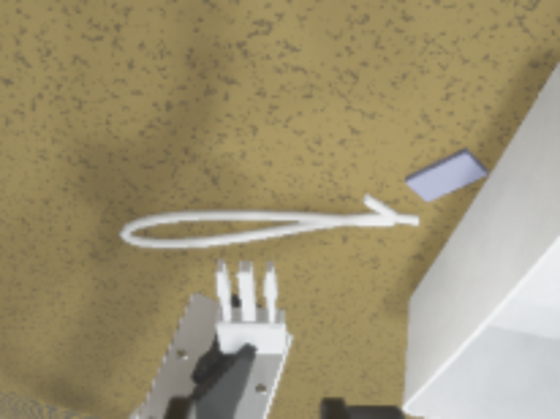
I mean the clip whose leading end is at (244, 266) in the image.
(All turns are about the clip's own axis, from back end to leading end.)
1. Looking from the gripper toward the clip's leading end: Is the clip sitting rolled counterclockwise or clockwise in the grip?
Clockwise
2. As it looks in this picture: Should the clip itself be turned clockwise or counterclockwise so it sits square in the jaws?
Clockwise
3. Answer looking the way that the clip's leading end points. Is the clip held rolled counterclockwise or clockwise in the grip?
Clockwise
